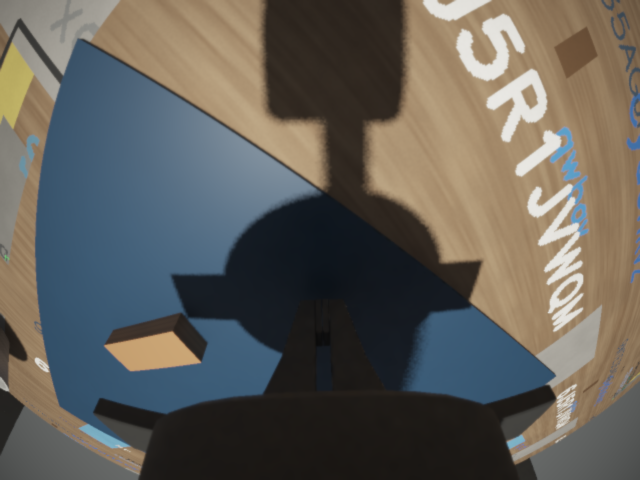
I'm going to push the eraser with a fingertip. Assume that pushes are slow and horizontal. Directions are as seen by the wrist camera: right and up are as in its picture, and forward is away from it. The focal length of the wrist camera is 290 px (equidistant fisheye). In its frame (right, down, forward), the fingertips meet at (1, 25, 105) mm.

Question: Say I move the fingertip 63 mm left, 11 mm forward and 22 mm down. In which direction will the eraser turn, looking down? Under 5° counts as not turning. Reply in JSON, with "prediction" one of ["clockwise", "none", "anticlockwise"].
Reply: {"prediction": "none"}
